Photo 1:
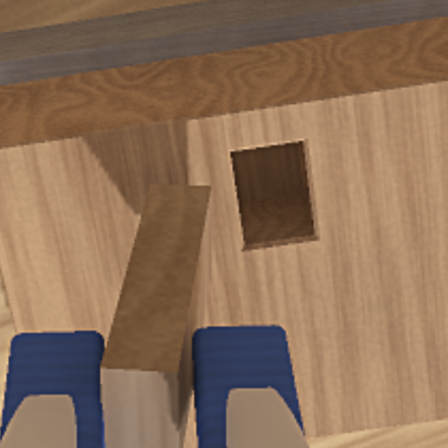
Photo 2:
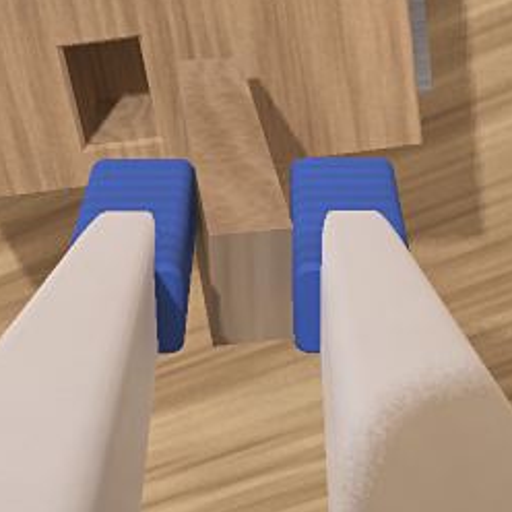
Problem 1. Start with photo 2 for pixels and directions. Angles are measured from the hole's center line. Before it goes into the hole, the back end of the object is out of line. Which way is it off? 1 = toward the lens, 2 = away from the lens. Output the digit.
1
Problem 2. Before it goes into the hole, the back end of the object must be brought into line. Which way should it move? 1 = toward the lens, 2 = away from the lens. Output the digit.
2
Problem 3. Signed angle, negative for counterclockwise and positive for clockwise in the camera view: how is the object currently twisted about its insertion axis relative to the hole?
8°
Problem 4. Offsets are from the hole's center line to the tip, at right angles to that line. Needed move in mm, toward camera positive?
-3.5 mm
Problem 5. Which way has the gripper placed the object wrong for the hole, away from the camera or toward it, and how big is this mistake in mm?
Toward the camera, 3.5 mm.
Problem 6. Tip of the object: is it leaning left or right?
Left.
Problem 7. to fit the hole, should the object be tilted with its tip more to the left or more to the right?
right
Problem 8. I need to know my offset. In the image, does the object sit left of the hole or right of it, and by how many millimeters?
Right of it, 12.0 mm
